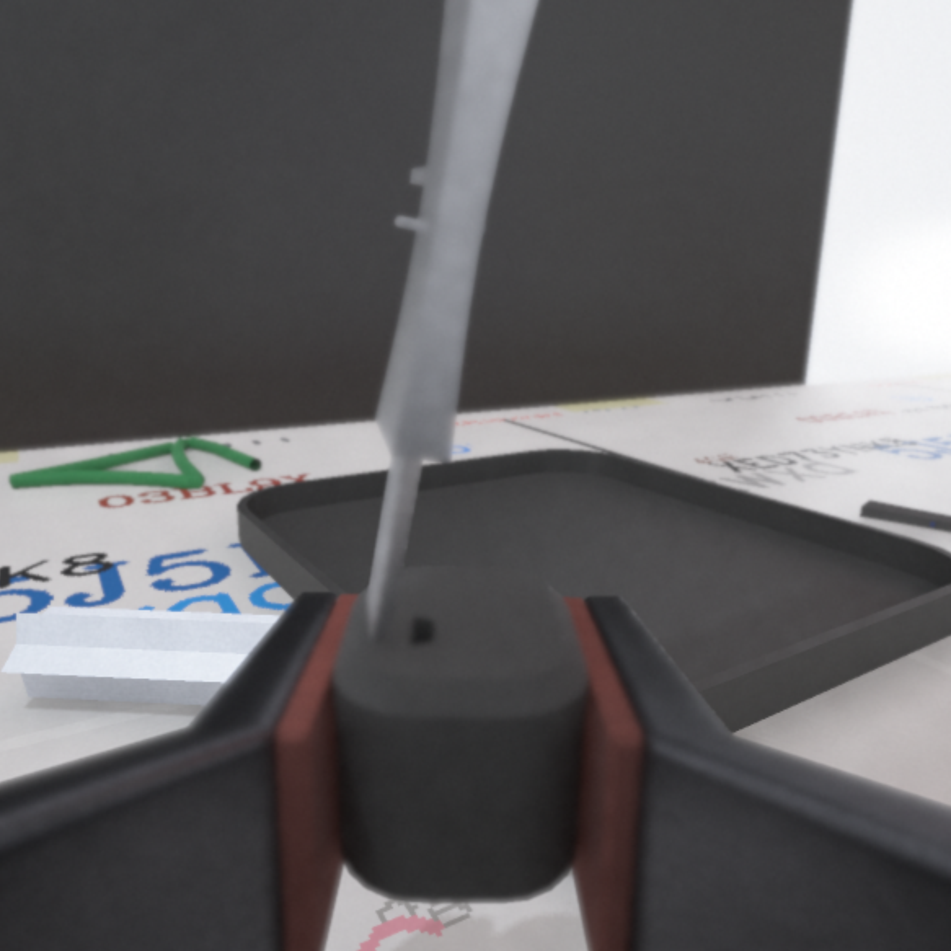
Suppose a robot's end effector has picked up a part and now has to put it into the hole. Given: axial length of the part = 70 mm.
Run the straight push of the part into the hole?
No. Swing the part's tail end 10° left and 2° away from the camera, pivoting on its tip. Twist it 13° clockwise, as seen from its tail end. Move the part 3.3 mm right and 1.1 mm away from the camera. Then guide it straight in.
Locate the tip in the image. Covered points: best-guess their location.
(375, 636)
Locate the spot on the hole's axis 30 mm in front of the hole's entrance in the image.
(421, 183)
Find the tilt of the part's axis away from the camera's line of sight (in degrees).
60°
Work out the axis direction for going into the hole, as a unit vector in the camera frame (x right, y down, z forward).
[-0.01, 0.96, 0.28]
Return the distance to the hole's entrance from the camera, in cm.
5.6 cm
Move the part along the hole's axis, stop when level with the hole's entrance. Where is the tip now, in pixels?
(375, 639)
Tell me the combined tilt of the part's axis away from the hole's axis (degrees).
10°
